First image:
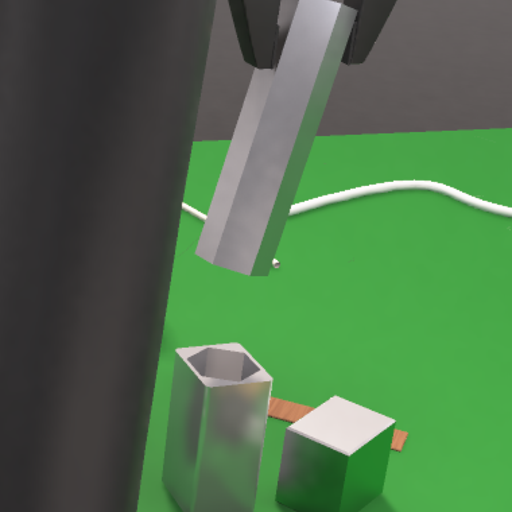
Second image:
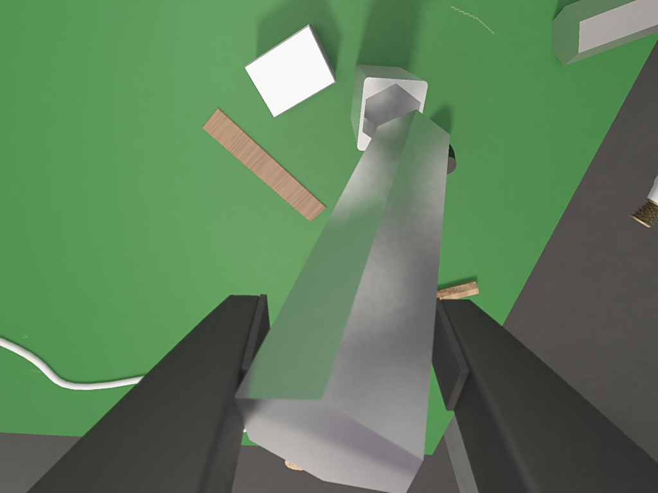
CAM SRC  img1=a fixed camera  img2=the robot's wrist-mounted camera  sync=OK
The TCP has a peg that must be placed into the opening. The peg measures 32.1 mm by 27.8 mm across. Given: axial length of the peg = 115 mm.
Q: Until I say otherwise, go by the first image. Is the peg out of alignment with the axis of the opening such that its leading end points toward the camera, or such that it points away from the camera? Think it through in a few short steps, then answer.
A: If it were straight, the peg would be seen about 67° from end-on
It's seen about 82° from end-on
Its rear end leans 82 - 67 = 15° away from the camera, so its leading end points toward the camera
=> Toward

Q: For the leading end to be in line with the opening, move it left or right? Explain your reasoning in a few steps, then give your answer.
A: Leading end at (231, 264), opening at (223, 364)
Gap along the axis ≈ 46.7 mm
Pushed straight in, it lands at (219, 361)
Its miss has a component of 4.4 px left
Scale that way ≈ 2.32 px/mm
Offset = 4.4 / 2.32 = 1.9 mm
=> Right

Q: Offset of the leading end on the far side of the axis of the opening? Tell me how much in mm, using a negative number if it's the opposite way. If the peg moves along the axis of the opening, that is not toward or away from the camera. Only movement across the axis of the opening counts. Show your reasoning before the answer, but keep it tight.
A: The first image: leading end at (231, 264), opening at (223, 364)
The second image: leading end at (409, 149), opening at (390, 117)
Let g be the gap along the axis, d the offset away from the first image's camera, and s the offset to the right in the first image
s ≈ -1.9 mm
In the first image it looks 42.2 mm out along the axis: 0.89 g + 0.46 d = 42.2
In the second image it looks -1.0 mm across the axis (right is positive): -0.94 d - 0.33 s = -1.0
Solving: g = 46.5 mm, d = 1.7 mm
=> +1.7

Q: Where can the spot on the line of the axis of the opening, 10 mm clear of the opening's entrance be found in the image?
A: (225, 343)

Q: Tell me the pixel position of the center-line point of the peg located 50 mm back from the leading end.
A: (268, 152)

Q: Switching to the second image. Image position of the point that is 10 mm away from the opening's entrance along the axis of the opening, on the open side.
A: (393, 122)

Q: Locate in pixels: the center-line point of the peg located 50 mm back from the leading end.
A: (389, 217)

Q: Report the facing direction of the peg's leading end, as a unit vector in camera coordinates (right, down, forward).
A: [0.29, -0.62, 0.73]

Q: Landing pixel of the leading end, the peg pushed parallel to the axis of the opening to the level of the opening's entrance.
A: (391, 122)

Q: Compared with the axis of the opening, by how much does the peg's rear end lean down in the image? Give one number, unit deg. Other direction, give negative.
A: +7

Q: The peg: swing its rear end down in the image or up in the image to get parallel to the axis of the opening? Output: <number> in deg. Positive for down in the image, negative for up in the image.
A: -7
